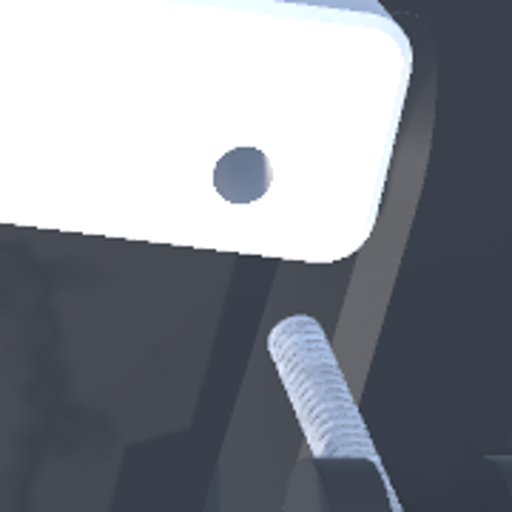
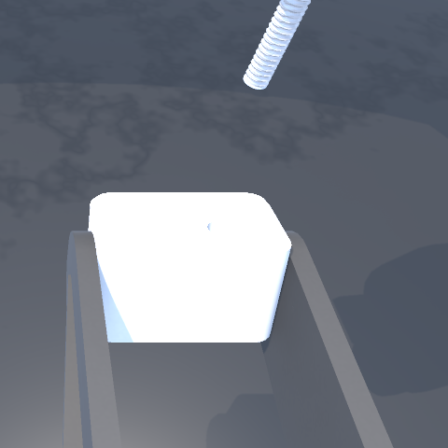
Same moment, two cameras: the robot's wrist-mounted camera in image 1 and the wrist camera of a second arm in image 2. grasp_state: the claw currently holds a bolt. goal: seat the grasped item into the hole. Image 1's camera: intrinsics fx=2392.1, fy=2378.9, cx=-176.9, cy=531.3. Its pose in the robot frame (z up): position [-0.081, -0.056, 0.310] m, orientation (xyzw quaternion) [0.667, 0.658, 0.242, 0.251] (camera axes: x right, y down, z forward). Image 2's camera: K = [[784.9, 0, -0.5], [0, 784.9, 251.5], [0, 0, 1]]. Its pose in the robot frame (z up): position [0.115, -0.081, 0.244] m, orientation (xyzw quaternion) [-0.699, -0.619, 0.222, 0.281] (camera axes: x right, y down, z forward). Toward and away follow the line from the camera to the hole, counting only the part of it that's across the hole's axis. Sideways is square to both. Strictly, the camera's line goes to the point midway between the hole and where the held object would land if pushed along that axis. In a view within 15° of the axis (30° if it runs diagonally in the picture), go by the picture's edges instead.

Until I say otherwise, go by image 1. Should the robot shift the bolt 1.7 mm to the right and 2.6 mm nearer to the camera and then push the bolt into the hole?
No. Tilt the bolt's tail end 18° nearer to the camera, pivoting on its tip. Then make that move, and slide it straight in.
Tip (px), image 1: (294, 335)
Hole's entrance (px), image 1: (242, 175)
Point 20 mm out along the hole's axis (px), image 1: (282, 256)
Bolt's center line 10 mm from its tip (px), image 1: (332, 425)
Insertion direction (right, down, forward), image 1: [0.01, -0.43, 0.90]
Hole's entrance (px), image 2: (221, 228)
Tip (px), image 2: (254, 82)
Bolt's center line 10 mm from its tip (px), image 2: (282, 27)
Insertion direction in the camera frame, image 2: [0.00, 0.84, 0.55]
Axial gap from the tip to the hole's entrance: 28.4 mm
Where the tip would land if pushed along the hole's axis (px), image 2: (226, 237)
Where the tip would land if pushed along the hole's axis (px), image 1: (236, 211)
